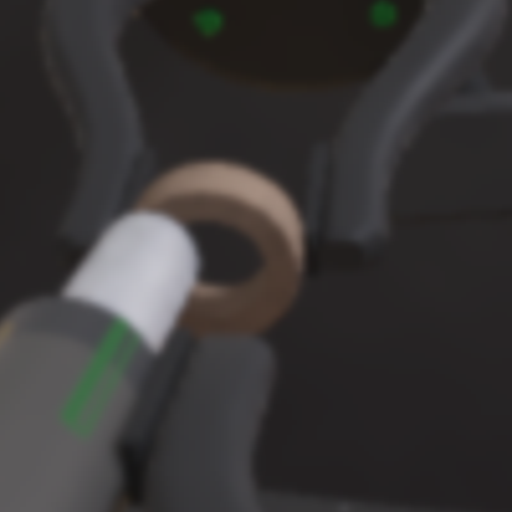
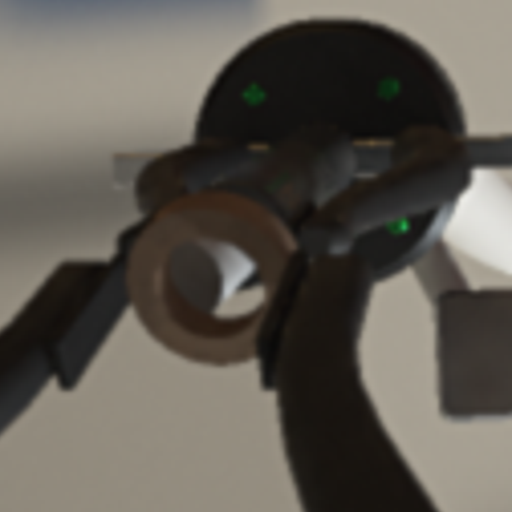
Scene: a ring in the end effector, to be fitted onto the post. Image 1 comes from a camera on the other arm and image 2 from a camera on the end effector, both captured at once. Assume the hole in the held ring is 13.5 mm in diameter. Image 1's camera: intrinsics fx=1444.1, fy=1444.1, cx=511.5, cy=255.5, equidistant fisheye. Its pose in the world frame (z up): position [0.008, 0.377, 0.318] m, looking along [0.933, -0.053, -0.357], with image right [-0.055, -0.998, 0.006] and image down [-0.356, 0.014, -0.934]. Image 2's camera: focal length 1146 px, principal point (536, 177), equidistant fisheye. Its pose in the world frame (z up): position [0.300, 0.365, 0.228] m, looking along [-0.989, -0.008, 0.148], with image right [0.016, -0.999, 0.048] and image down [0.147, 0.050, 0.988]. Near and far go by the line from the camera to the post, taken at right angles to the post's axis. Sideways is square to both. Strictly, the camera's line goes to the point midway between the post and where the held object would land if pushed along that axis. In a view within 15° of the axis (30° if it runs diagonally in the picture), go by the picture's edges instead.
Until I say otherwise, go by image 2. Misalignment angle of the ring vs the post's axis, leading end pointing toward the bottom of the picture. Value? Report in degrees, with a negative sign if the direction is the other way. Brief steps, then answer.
Leading end at (220, 268)
10 mm back along its center line: (201, 303)
If it were straight, that would be at (202, 286)
The difference has a component of 17.3 px toward the bottom of the picture
At about 8.27 px/mm, that's 17.3 / 8.27 = 2.1 mm
Its rear end leans asin(2.1 / 10) = 12° that way, so its leading end points toward the top of the picture
So: -12
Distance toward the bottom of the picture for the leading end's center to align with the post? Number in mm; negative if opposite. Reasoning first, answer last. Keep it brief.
Leading end at (220, 268), post at (181, 282)
Gap along the axis ≈ 3.8 mm
Pushed straight on, it lands at (227, 262)
Its miss has a component of 20.7 px toward the top of the picture
Scale that way ≈ 7.54 px/mm
Offset = 20.7 / 7.54 = 2.7 mm
So: 2.7
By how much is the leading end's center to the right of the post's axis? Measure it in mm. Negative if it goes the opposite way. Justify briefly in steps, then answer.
Leading end at (220, 268), post at (181, 282)
Gap along the axis ≈ 3.8 mm
Pushed straight on, it lands at (227, 262)
Its miss has a component of 47.2 px to the right
Scale that way ≈ 7.45 px/mm
Offset = 47.2 / 7.45 = 6.3 mm
So: 6.3
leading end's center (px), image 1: (209, 269)
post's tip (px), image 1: (147, 261)
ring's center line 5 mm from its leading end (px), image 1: (214, 246)
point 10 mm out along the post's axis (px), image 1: (165, 232)
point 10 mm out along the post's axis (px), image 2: (161, 301)
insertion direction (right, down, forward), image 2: [-0.05, -0.13, 0.99]
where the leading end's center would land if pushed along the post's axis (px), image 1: (204, 281)
